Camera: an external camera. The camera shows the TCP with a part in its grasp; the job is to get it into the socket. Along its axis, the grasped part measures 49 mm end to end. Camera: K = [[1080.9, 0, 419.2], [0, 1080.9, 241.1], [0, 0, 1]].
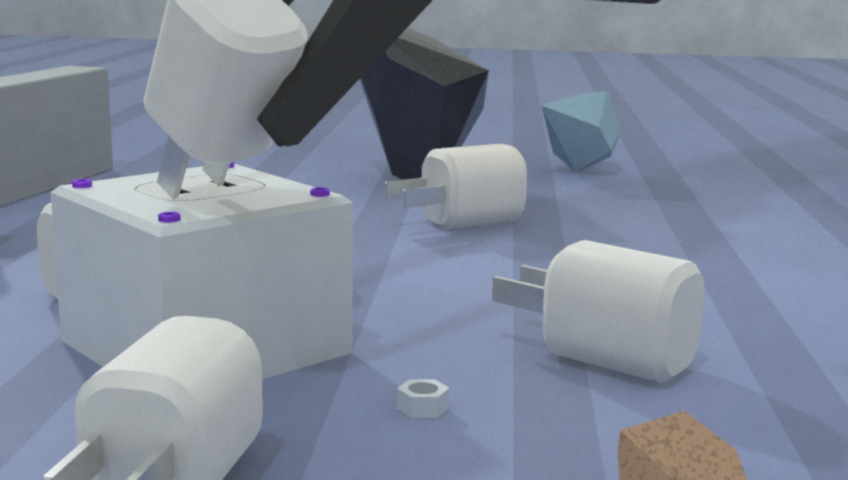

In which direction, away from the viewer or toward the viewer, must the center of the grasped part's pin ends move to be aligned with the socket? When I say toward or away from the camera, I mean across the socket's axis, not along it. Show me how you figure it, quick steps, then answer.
Bottom at [189, 184], socket at [200, 186]
Gap along the axis ≈ 3.2 mm
Pushed straight in, it lands at [190, 198]
Its miss has a component of 11.3 px toward the viewer
Scale that way ≈ 0.94 px/mm
Offset = 11.3 / 0.94 = 12.0 mm
Final answer: Away
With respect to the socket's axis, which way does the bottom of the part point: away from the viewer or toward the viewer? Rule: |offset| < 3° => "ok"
Away
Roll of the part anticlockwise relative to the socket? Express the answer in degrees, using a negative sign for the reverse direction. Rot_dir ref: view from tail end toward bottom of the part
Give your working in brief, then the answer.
Across its bottom, its midline runs from [181, 176] to [198, 193]
Matched to the socket, that would run from [183, 175] to [196, 193]
So it's rolled about 8° anticlockwise
Final answer: 8
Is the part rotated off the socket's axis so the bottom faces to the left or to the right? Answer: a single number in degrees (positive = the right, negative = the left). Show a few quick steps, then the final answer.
Bottom at [189, 184]
30 mm back along its center line: [220, 77]
If it were straight, that would be at [185, 51]
The difference has a component of 34.2 px to the right
At about 4.72 px/mm, that's 34.2 / 4.72 = 7.2 mm
Its tail end leans asin(7.2 / 30) = 14° that way, so its bottom points to the left
Final answer: -14
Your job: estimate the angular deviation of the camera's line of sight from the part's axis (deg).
52
